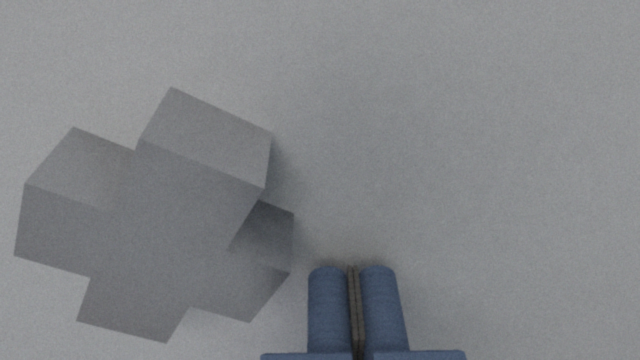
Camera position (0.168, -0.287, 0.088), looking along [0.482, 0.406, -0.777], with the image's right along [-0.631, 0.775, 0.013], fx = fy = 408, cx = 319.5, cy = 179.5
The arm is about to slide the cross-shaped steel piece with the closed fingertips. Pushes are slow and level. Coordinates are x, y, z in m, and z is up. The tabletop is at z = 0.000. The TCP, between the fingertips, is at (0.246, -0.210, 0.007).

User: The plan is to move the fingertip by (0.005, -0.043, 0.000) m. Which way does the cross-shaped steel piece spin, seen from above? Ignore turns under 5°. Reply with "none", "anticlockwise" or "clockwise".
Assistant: none
